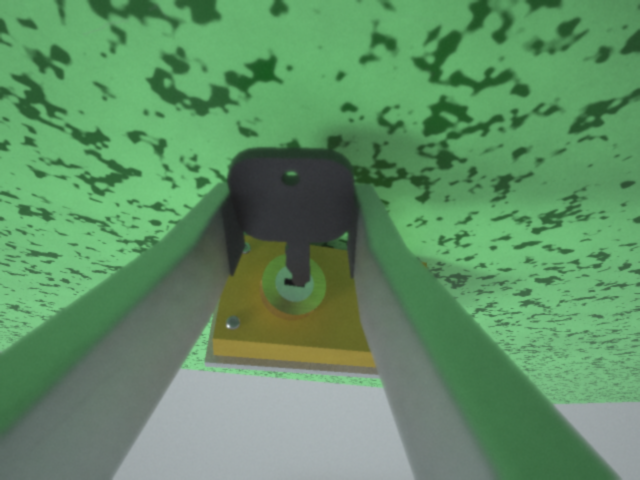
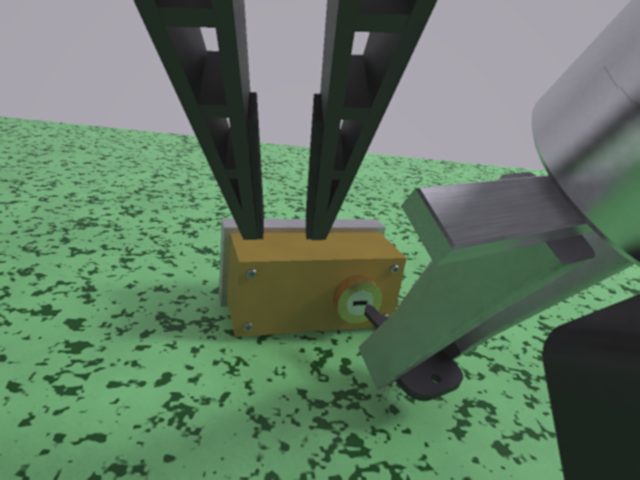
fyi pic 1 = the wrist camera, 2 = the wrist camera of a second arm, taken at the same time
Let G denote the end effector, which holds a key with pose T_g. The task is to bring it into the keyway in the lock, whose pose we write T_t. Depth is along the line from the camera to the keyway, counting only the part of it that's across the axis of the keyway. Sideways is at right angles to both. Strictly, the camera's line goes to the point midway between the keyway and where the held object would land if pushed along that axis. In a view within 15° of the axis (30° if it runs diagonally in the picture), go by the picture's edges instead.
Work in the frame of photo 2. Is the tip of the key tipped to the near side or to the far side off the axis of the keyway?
near side
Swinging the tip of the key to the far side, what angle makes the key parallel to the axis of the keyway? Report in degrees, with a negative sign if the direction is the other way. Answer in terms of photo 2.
16.4
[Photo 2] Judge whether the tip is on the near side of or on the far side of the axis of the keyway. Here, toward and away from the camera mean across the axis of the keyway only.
near side
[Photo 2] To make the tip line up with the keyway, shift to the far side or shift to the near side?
far side
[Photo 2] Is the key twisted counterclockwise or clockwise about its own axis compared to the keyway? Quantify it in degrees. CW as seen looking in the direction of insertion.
0.0°
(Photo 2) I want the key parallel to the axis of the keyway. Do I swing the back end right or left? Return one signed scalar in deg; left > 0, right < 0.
5.3
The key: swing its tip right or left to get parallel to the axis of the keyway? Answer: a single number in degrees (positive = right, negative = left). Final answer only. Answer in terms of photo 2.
5.3
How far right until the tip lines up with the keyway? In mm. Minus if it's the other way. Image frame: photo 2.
-1.6
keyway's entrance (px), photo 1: [294, 282]
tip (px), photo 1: [299, 282]
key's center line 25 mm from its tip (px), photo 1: [295, 232]
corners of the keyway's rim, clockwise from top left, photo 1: [284, 277], [305, 280], [305, 287], [283, 285]
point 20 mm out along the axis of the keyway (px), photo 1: [308, 258]
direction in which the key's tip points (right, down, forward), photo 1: [-0.01, 0.61, 0.79]
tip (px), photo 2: [367, 306]
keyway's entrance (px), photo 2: [360, 303]
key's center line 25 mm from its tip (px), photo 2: [401, 345]
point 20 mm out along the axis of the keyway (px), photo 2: [377, 327]
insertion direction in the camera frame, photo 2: [-0.27, -0.39, 0.88]
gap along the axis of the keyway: 7.6 mm
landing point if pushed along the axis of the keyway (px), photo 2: [360, 298]
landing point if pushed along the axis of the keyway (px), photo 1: [294, 290]
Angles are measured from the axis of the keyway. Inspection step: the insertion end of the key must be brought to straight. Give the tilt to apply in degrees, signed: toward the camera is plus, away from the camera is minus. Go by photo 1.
-2.7°
